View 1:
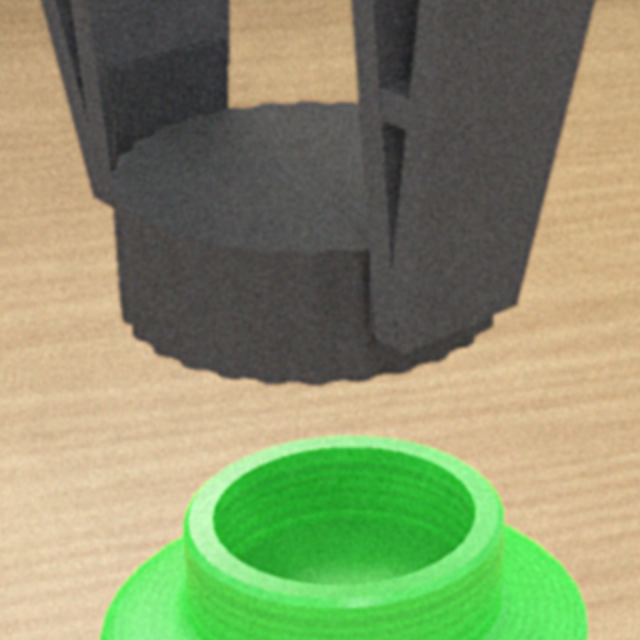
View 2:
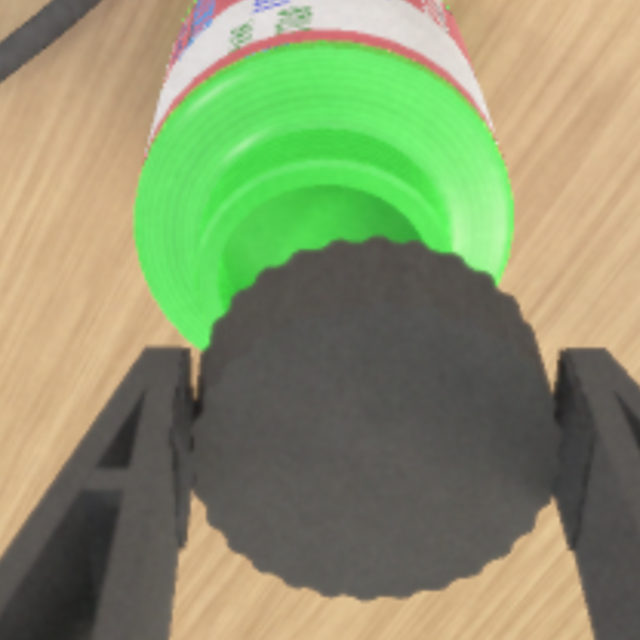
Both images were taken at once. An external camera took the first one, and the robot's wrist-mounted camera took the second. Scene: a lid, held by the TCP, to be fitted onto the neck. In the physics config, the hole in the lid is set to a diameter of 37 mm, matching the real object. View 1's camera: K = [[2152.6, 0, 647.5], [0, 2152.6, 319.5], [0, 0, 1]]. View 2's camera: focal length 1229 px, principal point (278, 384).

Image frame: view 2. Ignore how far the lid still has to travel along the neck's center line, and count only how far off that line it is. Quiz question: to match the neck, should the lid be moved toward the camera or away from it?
Toward it

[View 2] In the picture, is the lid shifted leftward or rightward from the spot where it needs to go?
It's shifted rightward.

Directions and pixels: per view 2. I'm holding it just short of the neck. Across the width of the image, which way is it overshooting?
To the right.
